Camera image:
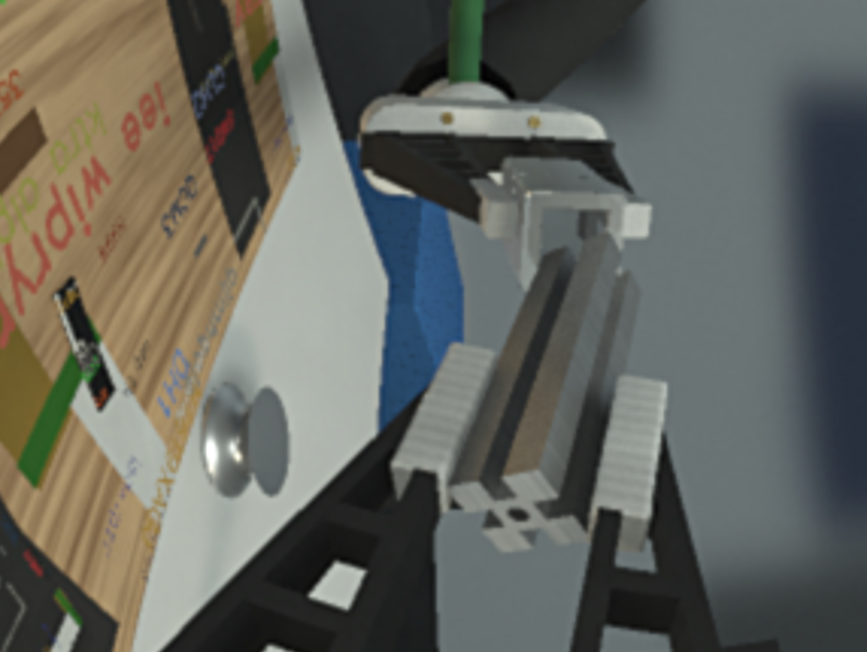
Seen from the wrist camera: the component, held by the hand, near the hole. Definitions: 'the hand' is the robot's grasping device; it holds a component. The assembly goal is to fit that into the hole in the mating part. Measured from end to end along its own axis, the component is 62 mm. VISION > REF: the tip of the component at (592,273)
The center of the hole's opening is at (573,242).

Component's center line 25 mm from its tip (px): (568,349)
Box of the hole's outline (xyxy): [538, 209, 607, 274]
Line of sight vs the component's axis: 34 degrees
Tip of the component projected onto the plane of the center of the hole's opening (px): (567,238)
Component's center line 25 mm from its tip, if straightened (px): (626,318)
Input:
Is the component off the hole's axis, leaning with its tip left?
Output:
No
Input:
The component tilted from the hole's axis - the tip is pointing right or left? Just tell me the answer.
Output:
Right
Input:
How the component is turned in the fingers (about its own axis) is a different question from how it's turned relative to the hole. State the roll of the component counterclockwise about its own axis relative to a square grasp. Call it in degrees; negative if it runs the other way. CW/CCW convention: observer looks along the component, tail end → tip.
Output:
31
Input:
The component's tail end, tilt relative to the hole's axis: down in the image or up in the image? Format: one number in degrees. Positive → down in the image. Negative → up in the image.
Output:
13
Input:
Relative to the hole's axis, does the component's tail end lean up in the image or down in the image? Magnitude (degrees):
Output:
13 degrees down
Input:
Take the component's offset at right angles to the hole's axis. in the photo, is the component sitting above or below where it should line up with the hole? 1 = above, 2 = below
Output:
1
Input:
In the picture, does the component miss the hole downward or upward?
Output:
It misses upward in the picture.
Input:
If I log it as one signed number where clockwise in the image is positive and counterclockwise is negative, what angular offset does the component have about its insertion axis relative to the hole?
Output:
-31°
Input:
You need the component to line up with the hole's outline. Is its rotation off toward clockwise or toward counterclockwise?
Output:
It's off toward counterclockwise.
